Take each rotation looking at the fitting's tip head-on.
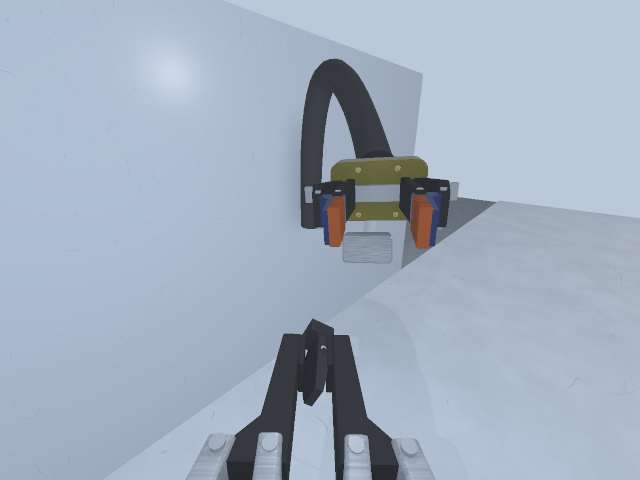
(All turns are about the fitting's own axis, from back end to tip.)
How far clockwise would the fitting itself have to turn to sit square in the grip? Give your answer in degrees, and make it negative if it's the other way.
26
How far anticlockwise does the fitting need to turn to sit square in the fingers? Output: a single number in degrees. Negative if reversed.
-26
